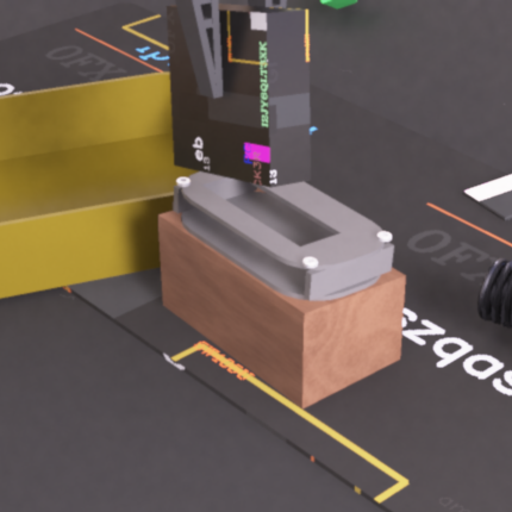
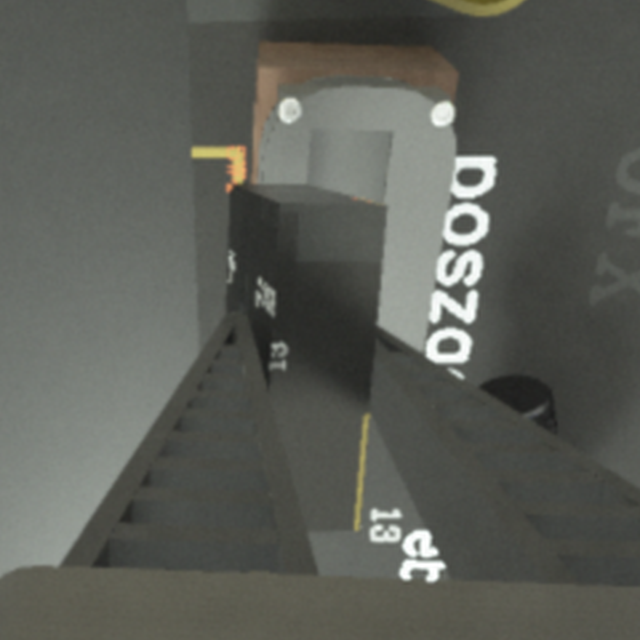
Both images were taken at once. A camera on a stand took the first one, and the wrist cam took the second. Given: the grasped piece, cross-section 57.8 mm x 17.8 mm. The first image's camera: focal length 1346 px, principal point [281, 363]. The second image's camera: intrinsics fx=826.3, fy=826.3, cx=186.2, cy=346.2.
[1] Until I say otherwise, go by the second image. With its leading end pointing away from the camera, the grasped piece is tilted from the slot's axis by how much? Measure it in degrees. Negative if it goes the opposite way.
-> 12
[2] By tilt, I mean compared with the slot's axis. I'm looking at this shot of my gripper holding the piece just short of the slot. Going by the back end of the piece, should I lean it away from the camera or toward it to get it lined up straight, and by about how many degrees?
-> Away from the camera, 12°
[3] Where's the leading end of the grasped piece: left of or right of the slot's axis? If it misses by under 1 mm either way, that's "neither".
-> left
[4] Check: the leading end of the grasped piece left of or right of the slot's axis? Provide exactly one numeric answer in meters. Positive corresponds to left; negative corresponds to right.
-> 0.0219
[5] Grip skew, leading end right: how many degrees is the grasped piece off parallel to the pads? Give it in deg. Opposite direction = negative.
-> -5
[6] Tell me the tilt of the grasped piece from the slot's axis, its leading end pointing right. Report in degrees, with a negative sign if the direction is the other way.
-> -10
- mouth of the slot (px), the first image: [269, 208]
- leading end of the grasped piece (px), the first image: [240, 172]
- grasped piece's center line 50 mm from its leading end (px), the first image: [235, 29]
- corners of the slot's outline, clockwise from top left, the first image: [201, 184], [241, 173], [340, 233], [300, 246]
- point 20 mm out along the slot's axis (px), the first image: [272, 160]
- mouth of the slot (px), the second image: [339, 246]
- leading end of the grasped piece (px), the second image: [262, 307]
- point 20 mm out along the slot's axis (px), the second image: [352, 278]
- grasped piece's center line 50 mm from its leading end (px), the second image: [312, 364]
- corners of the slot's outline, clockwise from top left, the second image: [311, 129], [393, 130], [363, 349], [291, 347]
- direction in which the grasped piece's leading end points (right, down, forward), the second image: [-0.09, -0.25, 0.97]
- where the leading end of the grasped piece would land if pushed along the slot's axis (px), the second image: [256, 269]
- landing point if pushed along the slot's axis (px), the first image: [237, 229]
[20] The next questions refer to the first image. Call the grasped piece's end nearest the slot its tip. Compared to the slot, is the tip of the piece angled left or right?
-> Right.
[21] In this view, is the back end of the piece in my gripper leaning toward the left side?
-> Yes
